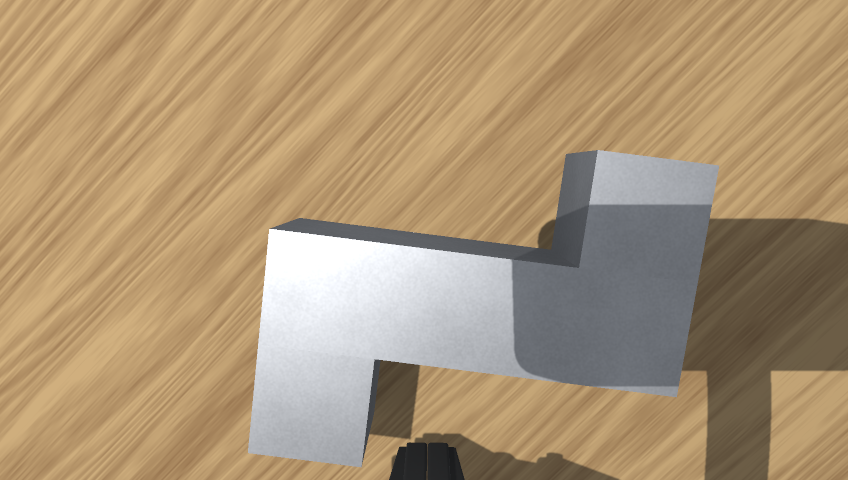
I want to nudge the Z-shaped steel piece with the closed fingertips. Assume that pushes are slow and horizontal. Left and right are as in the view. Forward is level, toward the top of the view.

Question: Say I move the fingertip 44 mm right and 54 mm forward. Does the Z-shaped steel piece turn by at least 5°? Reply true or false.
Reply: true

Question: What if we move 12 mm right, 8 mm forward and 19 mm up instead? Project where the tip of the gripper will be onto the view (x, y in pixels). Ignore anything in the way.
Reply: (475, 472)
